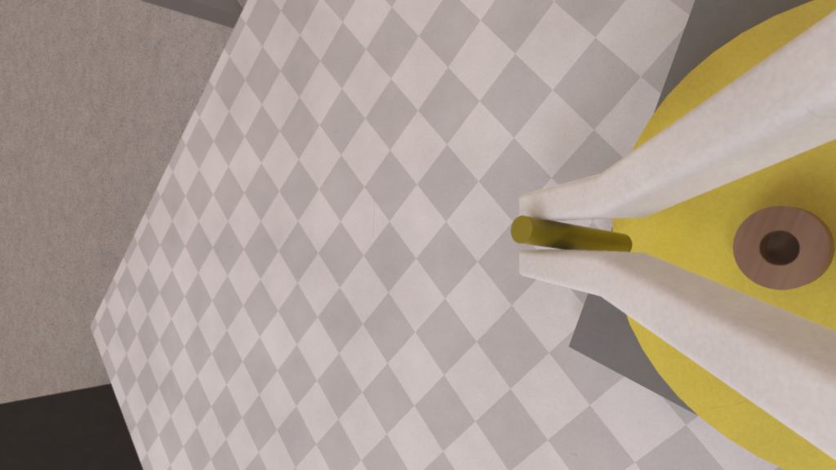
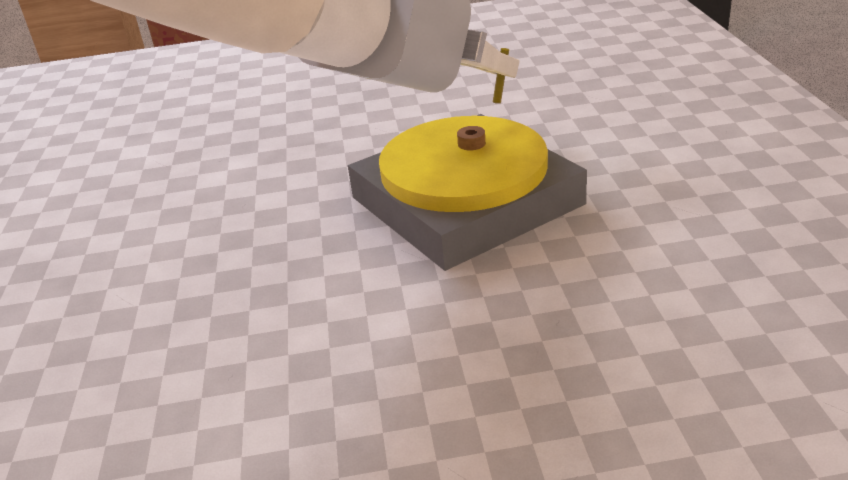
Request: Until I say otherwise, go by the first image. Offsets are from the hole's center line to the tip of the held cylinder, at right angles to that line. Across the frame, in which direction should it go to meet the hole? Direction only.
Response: right
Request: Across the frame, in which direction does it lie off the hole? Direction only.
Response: left
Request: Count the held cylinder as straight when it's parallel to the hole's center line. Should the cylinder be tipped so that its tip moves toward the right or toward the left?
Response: Its tip should move toward the left.
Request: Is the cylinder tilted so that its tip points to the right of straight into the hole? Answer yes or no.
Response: yes
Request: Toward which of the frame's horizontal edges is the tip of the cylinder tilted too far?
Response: Toward the bottom edge
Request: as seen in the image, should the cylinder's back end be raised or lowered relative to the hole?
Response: it should be lowered.
